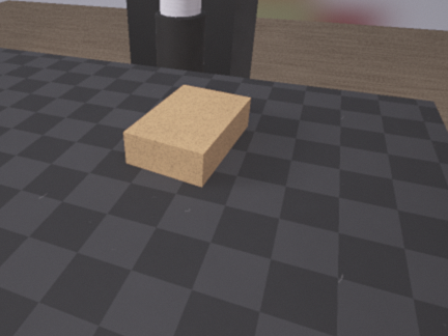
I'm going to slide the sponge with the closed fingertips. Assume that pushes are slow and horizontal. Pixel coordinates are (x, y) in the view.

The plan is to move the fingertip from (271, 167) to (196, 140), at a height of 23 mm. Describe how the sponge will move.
It slides, and turns clockwise by about 15° (seen from above).
